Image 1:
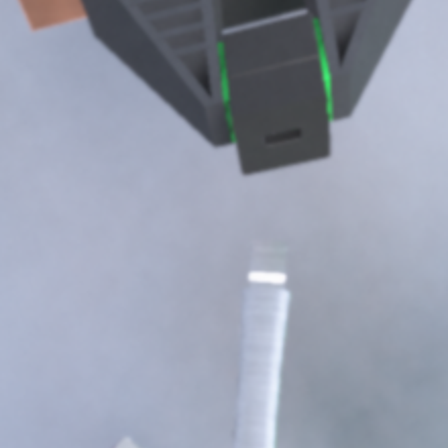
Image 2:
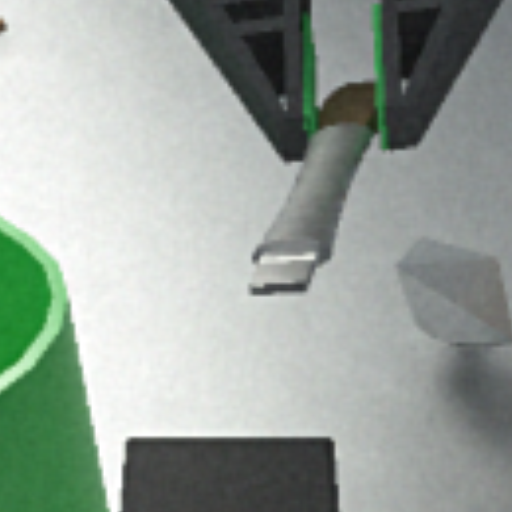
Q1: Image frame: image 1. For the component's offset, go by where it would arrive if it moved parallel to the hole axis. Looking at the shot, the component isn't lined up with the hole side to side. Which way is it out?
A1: Left

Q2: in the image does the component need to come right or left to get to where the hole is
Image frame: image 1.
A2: right

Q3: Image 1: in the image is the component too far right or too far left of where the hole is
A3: too far left

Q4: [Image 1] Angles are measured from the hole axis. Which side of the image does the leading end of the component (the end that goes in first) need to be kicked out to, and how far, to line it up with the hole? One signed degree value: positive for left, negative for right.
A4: 11°

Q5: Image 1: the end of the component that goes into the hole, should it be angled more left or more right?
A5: left

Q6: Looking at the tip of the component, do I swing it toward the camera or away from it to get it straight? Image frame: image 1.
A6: Away

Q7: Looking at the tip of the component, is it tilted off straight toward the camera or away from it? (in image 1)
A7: Toward

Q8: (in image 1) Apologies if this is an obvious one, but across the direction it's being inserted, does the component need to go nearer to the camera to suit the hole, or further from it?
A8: further

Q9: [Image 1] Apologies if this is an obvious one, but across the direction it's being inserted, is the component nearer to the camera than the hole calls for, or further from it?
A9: nearer

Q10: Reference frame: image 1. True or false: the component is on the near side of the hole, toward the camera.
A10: True

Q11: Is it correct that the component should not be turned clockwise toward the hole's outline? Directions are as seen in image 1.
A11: Yes

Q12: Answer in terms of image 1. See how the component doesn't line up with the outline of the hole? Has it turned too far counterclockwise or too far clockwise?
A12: clockwise

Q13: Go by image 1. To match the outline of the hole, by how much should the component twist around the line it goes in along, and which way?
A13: Anticlockwise, 10°.
